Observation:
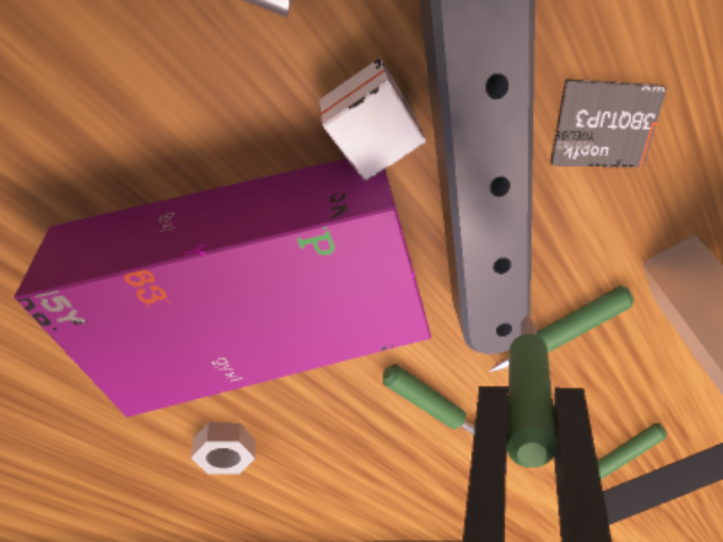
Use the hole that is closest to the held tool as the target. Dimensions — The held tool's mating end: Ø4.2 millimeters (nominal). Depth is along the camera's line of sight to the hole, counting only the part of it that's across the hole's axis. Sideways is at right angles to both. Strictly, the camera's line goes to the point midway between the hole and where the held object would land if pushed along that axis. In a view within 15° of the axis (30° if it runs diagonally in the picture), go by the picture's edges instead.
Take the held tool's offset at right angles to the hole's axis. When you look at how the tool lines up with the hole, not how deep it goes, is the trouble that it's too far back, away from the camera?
No

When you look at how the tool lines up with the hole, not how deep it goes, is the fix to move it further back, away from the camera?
Yes

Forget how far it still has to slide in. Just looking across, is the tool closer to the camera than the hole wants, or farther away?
closer

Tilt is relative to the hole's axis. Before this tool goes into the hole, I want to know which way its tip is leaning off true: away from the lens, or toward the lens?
Away from the lens

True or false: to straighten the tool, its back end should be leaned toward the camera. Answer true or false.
false

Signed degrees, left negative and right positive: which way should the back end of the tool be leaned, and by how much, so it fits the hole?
+9°

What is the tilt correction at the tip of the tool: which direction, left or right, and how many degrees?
Left, 9°
